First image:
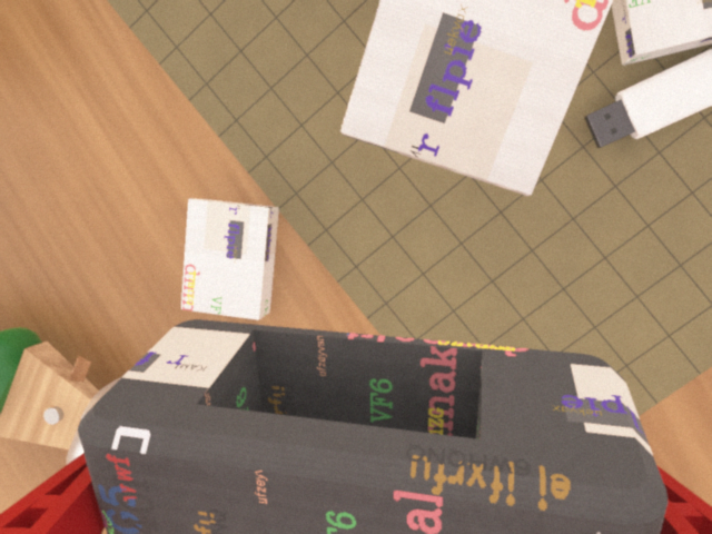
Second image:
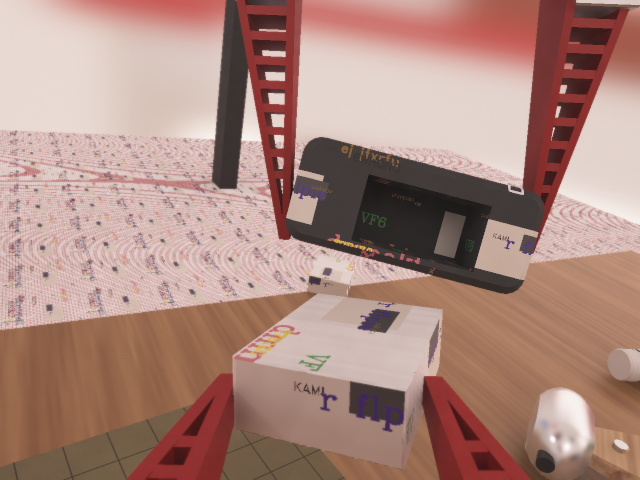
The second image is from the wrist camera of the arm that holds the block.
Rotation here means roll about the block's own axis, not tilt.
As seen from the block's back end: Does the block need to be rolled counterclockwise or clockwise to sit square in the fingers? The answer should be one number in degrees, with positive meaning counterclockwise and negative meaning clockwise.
+1
